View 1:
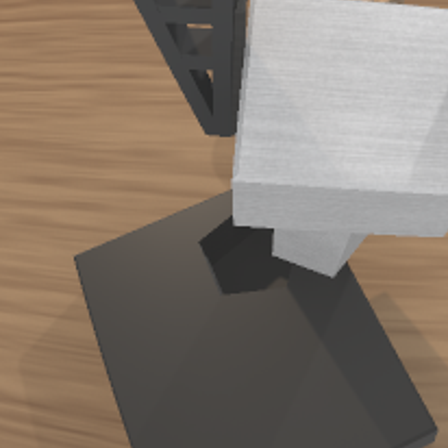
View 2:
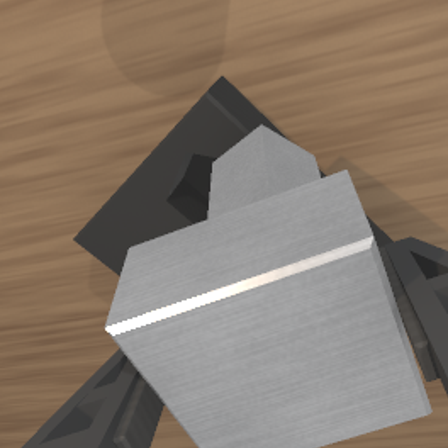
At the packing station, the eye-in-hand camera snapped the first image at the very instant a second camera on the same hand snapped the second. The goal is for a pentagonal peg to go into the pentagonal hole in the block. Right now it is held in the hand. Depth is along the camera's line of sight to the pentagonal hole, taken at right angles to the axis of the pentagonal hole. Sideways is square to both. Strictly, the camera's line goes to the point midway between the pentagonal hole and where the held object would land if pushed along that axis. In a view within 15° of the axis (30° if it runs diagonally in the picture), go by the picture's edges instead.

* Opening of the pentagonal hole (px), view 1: [250, 250]
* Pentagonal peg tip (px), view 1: [317, 227]
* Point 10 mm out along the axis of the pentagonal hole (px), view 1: [243, 233]
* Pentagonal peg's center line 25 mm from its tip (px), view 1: [327, 189]
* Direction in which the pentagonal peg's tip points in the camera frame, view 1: [-0.09, 0.50, 0.86]
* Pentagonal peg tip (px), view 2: [264, 174]
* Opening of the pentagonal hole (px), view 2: [214, 196]
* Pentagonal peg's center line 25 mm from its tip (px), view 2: [269, 223]
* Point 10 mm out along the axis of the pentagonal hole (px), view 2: [204, 212]
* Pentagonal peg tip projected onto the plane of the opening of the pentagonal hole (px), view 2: [267, 167]
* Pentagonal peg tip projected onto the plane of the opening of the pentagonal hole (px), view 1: [319, 235]
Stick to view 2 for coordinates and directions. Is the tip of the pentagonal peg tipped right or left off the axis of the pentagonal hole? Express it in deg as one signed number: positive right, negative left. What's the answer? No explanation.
-12
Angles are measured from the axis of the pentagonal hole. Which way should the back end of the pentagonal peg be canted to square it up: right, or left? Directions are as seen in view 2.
It should be canted left.
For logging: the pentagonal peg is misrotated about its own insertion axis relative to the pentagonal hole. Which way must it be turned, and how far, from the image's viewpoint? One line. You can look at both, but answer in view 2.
counterclockwise 26 degrees
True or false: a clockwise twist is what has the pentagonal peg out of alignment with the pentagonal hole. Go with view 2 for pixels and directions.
True
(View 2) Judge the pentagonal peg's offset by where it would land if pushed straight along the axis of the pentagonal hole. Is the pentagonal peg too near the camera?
Yes
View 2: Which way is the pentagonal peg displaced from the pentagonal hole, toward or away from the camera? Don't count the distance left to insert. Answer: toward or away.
toward
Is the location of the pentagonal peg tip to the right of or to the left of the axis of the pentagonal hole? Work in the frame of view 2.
Right
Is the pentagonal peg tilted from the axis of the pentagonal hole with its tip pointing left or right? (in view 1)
Left
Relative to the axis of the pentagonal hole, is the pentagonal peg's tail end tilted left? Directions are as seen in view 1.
No
